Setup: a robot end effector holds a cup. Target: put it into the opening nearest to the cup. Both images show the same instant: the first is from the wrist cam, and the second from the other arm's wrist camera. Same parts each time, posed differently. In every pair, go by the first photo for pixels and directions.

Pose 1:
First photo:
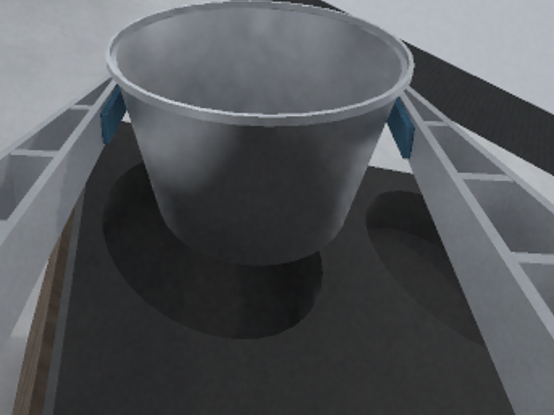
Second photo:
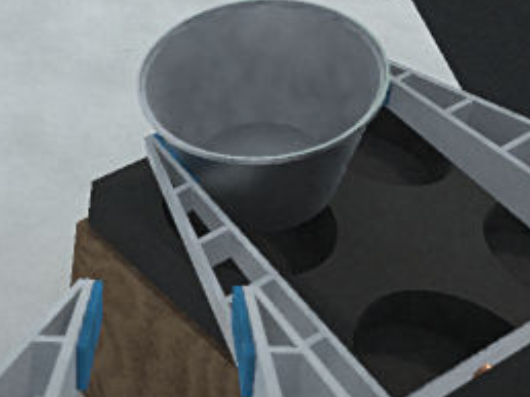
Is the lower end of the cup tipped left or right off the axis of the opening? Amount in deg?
17 deg right
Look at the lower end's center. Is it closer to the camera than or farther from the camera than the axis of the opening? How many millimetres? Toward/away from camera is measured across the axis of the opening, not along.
9.2 mm farther

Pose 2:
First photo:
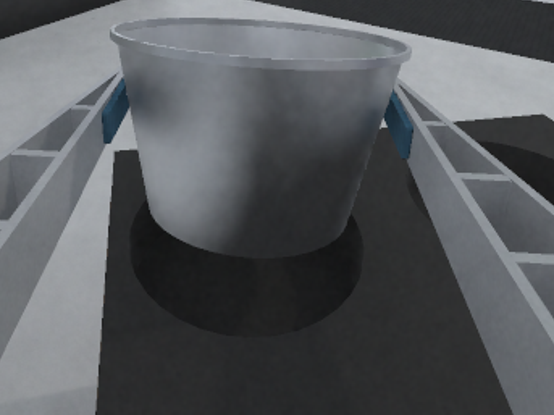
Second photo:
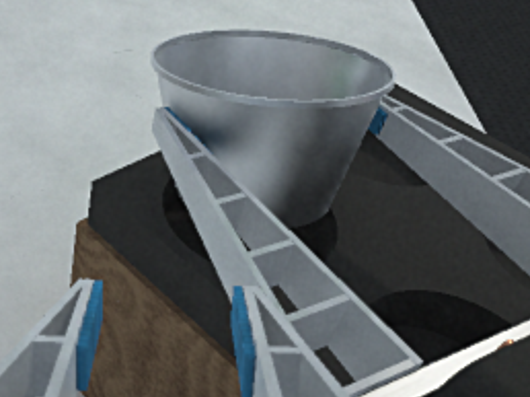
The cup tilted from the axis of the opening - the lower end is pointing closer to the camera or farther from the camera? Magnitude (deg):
14 deg closer
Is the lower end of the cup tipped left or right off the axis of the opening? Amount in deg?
2 deg left
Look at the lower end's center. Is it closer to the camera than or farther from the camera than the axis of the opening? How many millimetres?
2.1 mm farther

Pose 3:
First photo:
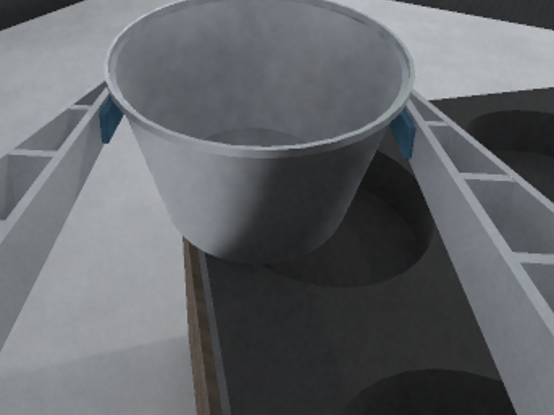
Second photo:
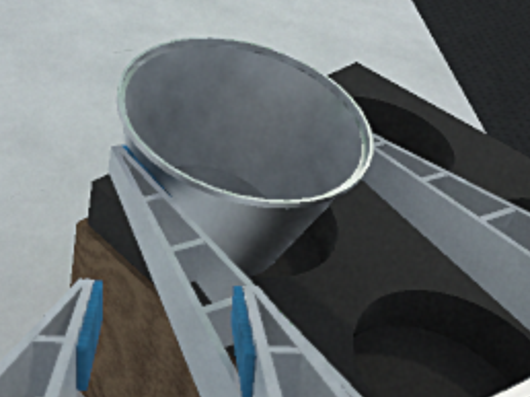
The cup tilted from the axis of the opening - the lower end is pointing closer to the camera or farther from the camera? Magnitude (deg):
4 deg farther
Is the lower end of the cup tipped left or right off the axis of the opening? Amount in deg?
0 deg

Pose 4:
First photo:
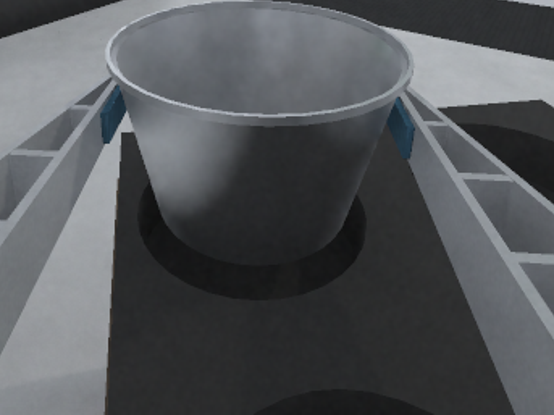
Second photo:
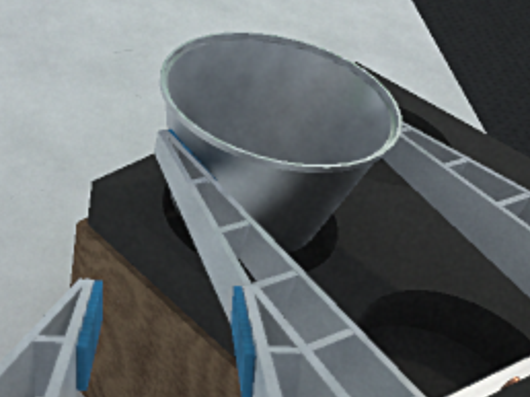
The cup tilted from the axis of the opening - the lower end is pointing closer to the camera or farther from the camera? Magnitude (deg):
0 deg
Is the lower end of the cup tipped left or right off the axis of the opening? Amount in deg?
0 deg
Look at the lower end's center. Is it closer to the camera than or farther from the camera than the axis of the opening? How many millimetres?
3.7 mm farther
